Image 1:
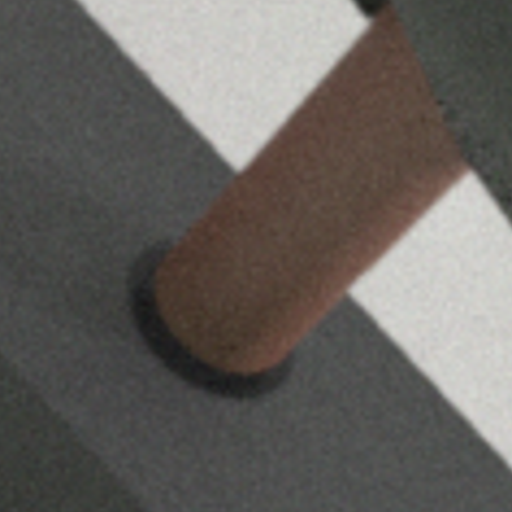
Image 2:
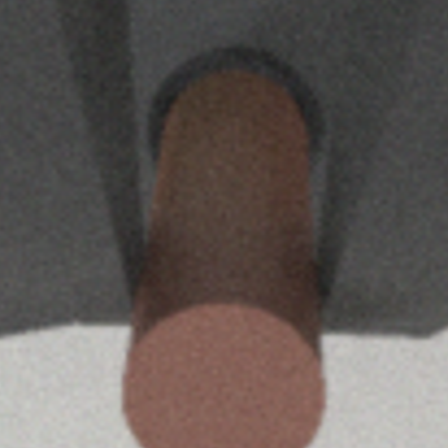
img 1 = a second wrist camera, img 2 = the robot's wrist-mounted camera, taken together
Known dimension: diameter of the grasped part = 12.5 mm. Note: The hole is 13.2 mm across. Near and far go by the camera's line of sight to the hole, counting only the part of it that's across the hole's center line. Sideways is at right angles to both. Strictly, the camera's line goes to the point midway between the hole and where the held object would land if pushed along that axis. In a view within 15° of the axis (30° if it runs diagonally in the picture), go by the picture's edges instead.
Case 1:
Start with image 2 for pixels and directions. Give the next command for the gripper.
It's lined up and straight, so push it straight in.
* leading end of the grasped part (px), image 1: [223, 307]
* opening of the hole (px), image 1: [213, 317]
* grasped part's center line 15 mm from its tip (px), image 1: [323, 201]
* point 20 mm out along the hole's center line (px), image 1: [348, 173]
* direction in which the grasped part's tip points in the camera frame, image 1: [-0.61, 0.56, 0.56]
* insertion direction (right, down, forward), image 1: [-0.61, 0.56, 0.56]
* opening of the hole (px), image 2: [235, 134]
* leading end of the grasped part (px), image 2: [235, 140]
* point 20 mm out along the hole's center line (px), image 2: [232, 216]
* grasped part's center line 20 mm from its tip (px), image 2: [231, 223]
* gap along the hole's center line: 1.5 mm
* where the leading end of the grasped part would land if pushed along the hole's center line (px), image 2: [235, 135]
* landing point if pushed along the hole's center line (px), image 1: [214, 317]
